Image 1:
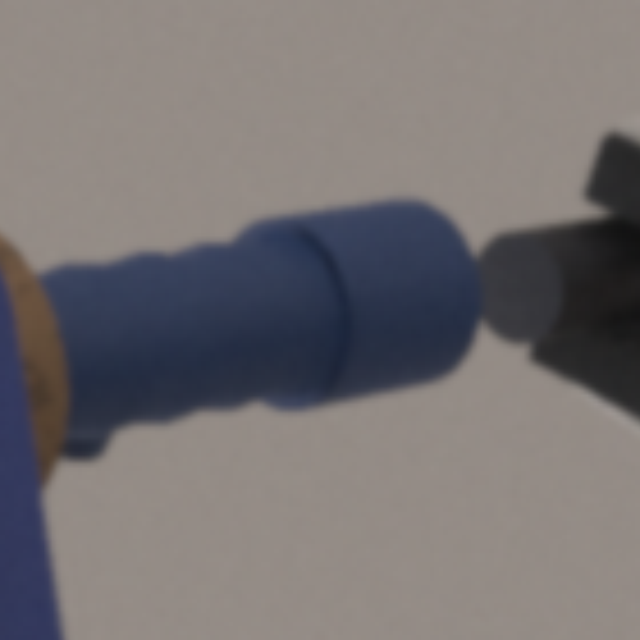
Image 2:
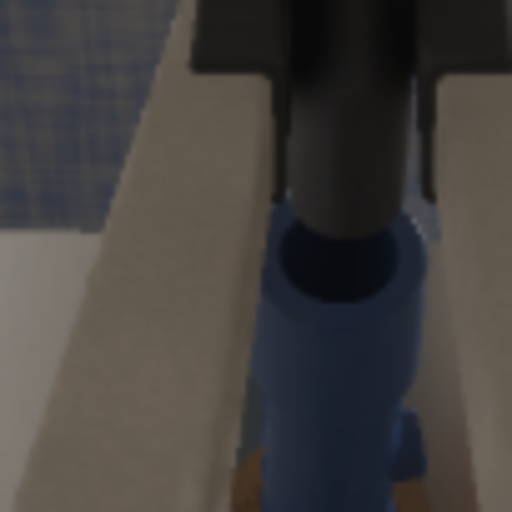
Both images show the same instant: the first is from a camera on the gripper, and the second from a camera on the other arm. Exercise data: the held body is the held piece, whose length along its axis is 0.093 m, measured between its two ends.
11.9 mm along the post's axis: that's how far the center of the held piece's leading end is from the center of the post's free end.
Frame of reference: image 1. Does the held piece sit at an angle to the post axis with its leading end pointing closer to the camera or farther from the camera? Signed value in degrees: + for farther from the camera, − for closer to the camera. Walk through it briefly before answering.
If it were straight, the held piece would be seen about 44° from end-on
It's seen about 44° from end-on
Its back end leans 44 - 44 = 0°
Answer: 0
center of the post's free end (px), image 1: (515, 288)
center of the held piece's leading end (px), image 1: (411, 291)
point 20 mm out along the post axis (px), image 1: (359, 317)
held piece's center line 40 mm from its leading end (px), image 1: (61, 354)
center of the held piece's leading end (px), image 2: (338, 253)
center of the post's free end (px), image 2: (346, 190)
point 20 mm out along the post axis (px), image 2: (339, 321)
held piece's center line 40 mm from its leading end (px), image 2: (327, 480)
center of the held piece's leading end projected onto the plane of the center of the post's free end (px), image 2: (342, 173)
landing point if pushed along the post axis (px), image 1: (501, 275)
